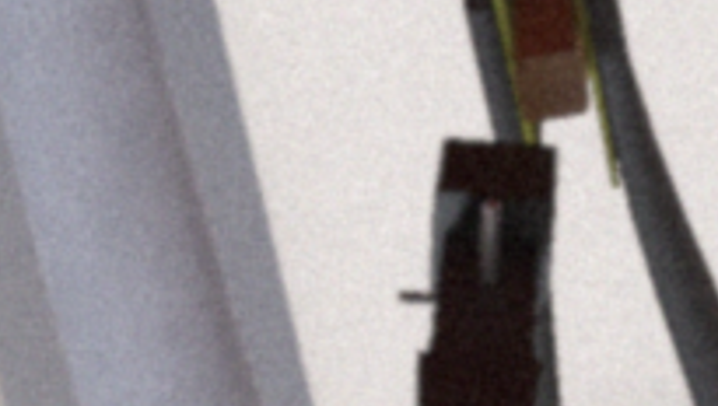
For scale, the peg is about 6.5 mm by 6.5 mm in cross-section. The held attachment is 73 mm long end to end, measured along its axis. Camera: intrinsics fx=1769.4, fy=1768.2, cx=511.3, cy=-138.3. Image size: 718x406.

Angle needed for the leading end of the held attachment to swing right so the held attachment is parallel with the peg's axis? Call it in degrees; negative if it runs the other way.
-3

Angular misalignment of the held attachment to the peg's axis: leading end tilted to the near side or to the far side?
near side

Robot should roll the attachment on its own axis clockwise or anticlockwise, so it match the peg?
anticlockwise

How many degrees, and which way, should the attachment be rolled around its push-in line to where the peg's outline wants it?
14° counterclockwise.

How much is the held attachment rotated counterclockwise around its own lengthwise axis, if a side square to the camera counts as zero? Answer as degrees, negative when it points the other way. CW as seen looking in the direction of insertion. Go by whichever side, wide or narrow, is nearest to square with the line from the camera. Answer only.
1

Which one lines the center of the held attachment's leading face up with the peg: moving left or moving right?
right

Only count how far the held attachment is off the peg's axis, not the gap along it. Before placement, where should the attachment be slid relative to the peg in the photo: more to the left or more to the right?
It should be slid more to the right.

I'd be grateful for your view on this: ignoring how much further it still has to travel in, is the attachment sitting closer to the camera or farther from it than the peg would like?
farther

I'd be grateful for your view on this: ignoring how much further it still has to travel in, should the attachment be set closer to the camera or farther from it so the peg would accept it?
closer
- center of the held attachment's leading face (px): [497, 188]
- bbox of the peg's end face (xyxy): [510, 49, 592, 125]
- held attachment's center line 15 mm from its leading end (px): [487, 289]
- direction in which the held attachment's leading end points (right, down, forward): [0.05, -0.39, 0.92]
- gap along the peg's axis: 5.0 mm
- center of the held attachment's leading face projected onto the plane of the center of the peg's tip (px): [498, 162]
